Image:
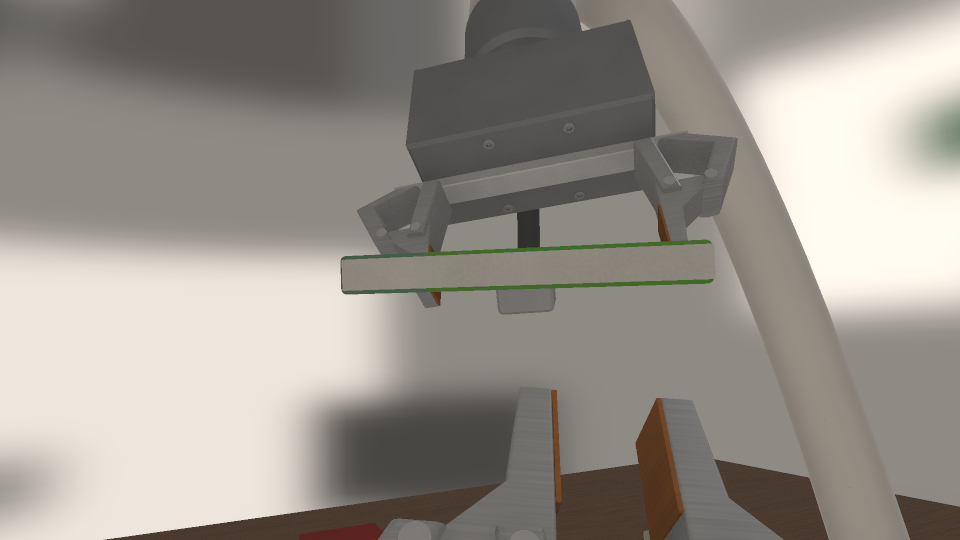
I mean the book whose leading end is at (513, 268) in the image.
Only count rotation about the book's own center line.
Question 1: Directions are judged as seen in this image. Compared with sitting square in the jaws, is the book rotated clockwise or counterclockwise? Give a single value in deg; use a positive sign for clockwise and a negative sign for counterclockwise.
+7

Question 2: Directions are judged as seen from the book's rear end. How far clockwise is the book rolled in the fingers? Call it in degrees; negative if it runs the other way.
-7
